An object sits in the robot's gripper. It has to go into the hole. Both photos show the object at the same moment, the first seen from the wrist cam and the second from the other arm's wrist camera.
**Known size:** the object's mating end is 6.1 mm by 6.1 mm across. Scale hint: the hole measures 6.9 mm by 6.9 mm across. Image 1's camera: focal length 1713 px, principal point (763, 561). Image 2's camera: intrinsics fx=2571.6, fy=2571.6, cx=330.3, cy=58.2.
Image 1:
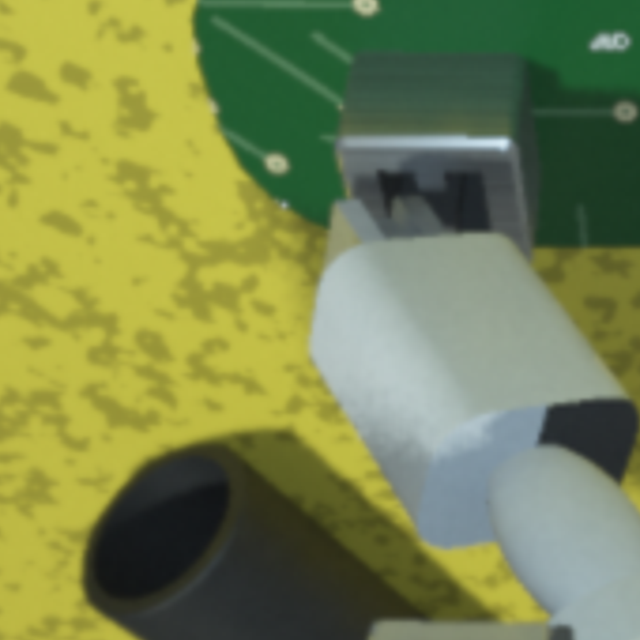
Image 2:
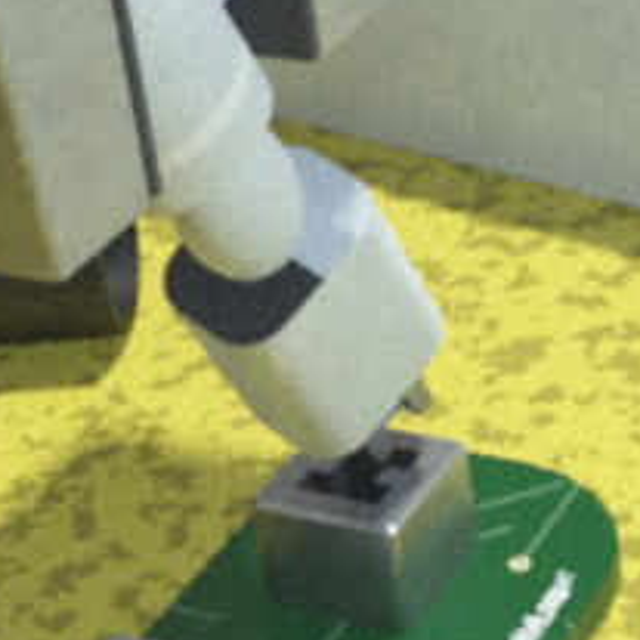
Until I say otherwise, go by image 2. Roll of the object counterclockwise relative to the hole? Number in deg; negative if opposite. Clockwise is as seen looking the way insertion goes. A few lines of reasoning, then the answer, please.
Across its tip, its midline runs from (351, 444) to (405, 380)
Matched to the hole, that would run from (363, 449) to (393, 375)
So it's rolled about 20° clockwise
Answer: -20

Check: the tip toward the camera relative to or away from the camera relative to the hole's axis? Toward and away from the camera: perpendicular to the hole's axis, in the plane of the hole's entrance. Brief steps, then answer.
Image 2: tip at (378, 412), hole at (358, 469)
Image 1: tip at (370, 235), hole at (436, 209)
Let g be the gap along the axis, d the offset away from image 2's camera, and s the offset to the right in image 2
s ≈ 2.1 mm
In image 2 it looks 3.8 mm out along the axis: 0.84 g + 0.55 d = 3.8
In image 1 it looks -4.1 mm across the axis (right is positive): -0.68 d - 0.73 s = -4.1
Solving: g = 2.1 mm, d = 3.8 mm
Answer: Away

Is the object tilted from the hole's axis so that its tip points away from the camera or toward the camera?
Away

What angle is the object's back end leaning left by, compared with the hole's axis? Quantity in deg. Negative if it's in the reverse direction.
+13

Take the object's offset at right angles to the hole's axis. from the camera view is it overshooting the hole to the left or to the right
to the right

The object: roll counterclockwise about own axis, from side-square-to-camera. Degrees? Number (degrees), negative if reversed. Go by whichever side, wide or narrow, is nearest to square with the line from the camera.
+19
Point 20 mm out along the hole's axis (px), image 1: (402, 443)
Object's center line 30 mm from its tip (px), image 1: (575, 538)
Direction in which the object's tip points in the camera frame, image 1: [-0.51, -0.68, 0.52]
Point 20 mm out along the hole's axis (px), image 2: (319, 223)
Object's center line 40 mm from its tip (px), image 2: (179, 113)
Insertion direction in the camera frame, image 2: [0.14, 0.90, 0.41]
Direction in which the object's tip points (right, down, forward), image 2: [0.31, 0.56, 0.77]
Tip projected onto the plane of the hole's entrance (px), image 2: (382, 437)
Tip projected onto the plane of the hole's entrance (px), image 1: (374, 212)

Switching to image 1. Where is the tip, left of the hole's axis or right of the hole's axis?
Left

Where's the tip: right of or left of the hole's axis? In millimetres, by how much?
Left, 4.0 mm

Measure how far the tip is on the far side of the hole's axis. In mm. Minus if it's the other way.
+1.4
